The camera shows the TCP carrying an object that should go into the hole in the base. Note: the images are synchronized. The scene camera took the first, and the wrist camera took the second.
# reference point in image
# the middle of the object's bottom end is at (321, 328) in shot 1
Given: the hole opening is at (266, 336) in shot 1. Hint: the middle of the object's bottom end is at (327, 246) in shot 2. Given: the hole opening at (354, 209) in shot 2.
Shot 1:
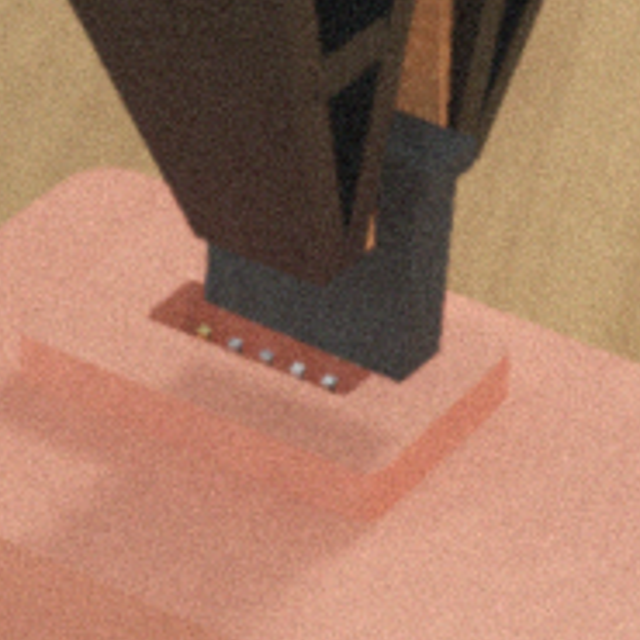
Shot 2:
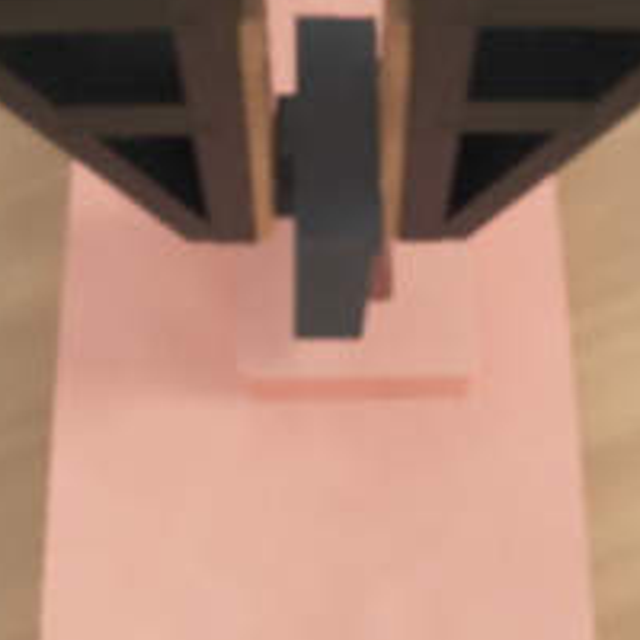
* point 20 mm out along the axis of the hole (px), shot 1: (270, 78)
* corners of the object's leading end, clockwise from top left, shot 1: (200, 303), (244, 271), (443, 353), (401, 388)
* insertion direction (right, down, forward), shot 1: [-0.08, 0.84, 0.54]
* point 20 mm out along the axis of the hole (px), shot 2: (356, 50)
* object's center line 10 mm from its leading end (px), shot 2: (333, 172)
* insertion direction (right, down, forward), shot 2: [0.03, 0.45, 0.89]
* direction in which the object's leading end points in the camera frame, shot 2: [-0.02, 0.43, 0.90]
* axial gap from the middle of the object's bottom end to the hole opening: 4.2 mm
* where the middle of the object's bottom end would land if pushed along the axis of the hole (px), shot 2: (327, 274)
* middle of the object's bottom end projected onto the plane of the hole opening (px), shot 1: (319, 380)
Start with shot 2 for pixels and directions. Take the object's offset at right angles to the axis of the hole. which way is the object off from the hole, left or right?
left
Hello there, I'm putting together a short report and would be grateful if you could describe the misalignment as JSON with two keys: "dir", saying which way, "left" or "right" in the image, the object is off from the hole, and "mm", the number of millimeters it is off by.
{"dir": "left", "mm": 2.0}
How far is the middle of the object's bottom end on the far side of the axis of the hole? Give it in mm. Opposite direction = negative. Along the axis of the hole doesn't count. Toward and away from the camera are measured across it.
-5.7
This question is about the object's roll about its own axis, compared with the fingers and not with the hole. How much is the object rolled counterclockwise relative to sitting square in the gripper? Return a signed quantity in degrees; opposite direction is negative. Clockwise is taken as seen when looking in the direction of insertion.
0.0
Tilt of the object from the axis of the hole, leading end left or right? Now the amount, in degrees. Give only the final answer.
2.7° left
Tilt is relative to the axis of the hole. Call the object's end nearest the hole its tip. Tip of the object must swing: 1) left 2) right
2
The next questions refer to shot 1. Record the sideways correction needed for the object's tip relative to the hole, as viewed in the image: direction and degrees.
Right, 2.4°
